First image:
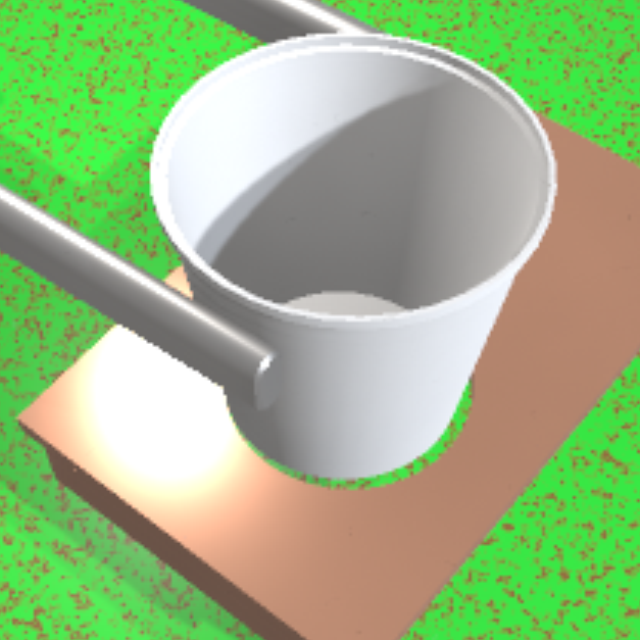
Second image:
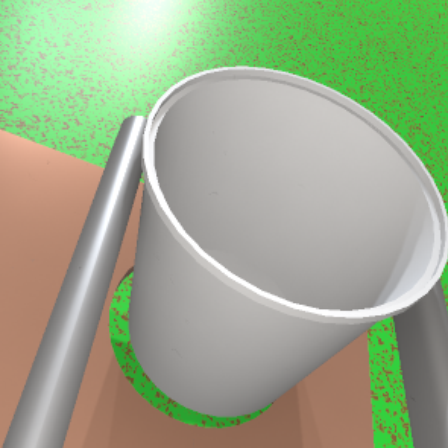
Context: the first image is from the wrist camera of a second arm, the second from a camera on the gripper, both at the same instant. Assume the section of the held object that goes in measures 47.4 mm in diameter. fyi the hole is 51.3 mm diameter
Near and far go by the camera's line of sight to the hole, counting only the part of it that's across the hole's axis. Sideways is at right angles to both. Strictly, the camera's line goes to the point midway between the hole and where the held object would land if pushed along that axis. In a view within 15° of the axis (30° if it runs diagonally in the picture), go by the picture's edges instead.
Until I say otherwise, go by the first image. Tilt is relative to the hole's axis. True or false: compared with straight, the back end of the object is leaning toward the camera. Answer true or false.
false
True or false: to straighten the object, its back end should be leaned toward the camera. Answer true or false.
true
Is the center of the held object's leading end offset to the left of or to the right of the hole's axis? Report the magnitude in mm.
1.4 mm left
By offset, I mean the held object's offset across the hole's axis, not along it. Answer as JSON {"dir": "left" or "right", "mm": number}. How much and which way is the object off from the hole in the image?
{"dir": "left", "mm": 1.4}
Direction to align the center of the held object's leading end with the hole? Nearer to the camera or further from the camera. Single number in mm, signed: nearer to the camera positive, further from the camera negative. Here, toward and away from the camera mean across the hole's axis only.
-2.2
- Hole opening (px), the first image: x=347, y=379
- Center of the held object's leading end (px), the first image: x=340, y=380
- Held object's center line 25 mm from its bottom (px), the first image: x=345, y=301
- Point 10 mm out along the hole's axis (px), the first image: x=348, y=352
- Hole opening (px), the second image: x=204, y=326
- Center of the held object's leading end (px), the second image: x=217, y=323
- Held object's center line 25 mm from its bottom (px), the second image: x=248, y=268
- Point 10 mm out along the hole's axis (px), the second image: x=217, y=305
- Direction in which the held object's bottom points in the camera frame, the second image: [-0.33, 0.75, 0.57]
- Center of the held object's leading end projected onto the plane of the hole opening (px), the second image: x=213, y=329
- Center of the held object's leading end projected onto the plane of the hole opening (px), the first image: x=340, y=388
